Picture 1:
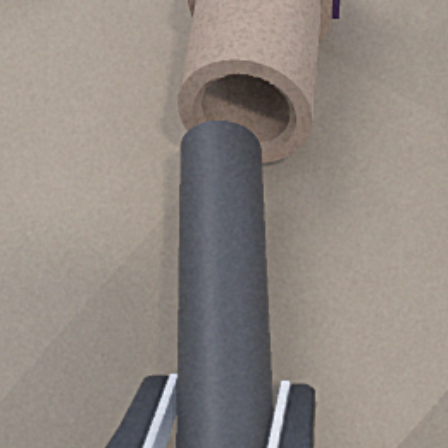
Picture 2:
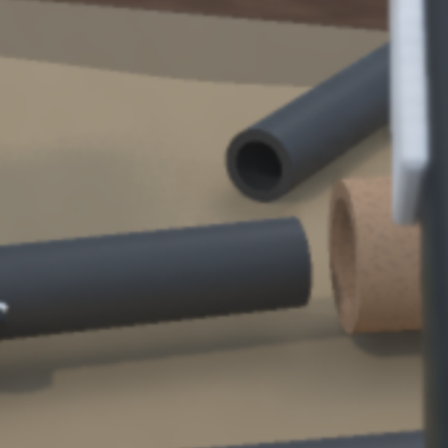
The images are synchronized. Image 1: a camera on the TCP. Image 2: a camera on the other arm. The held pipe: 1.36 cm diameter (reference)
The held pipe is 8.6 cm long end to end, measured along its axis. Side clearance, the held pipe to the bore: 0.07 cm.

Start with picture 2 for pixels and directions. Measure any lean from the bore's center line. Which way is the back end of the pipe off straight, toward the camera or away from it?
Toward the camera, by 7°.
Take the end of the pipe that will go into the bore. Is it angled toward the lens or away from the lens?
Away from the lens
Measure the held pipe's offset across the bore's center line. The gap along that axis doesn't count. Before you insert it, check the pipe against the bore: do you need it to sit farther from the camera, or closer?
Closer
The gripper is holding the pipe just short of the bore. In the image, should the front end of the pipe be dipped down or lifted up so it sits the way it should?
down
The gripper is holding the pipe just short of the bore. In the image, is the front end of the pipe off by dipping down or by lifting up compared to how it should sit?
up
